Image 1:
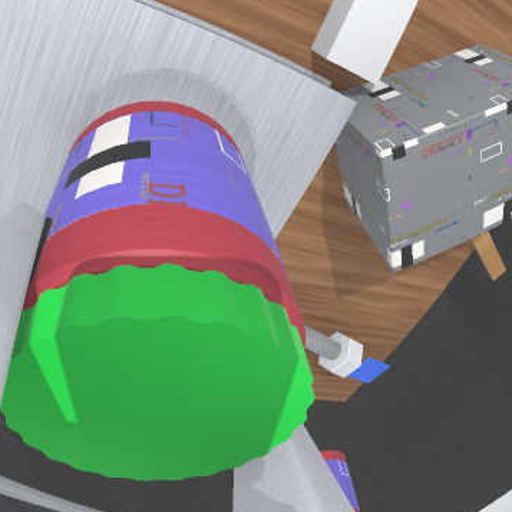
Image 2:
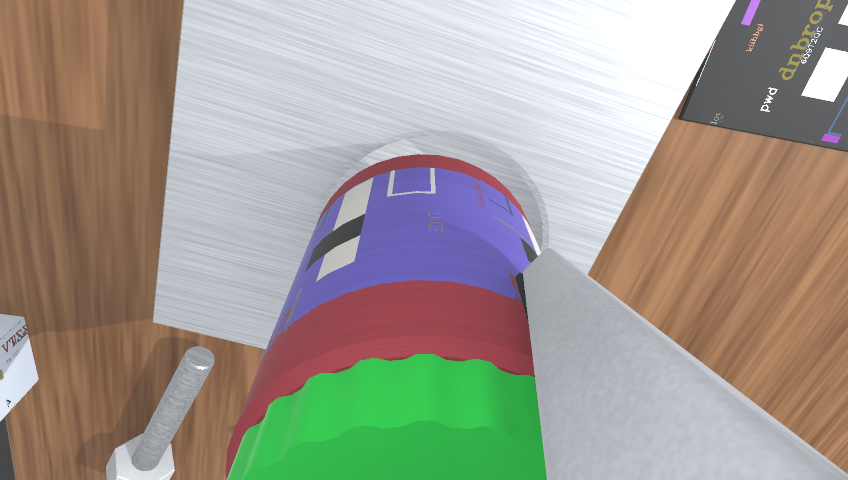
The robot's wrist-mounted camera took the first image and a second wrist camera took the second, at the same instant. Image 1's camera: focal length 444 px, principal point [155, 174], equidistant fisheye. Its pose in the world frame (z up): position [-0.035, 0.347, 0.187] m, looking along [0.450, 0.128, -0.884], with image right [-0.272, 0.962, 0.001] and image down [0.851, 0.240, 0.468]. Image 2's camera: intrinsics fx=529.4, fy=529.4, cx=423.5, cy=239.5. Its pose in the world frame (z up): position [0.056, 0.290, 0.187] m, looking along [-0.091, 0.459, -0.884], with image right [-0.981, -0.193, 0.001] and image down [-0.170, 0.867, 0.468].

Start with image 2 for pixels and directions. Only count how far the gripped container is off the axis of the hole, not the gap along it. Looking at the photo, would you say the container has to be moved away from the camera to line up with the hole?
Yes
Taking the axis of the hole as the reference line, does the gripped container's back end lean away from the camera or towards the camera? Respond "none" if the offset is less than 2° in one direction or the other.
none
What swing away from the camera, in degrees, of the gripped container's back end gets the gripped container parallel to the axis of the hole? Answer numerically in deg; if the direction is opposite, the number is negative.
0
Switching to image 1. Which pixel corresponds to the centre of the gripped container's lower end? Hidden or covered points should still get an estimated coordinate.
[154, 185]
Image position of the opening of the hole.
[161, 165]
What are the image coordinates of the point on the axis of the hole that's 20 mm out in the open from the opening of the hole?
[162, 191]
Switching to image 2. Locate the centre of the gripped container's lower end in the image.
[423, 256]
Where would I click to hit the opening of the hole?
[431, 245]
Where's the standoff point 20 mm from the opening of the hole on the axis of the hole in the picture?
[432, 277]
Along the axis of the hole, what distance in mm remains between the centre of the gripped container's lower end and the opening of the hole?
11 mm
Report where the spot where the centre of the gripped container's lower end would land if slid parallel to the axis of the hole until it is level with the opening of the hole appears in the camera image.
[423, 238]
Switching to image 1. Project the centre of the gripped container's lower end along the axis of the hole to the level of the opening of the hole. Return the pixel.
[154, 171]
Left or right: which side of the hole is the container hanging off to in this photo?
left
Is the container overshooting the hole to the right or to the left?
left
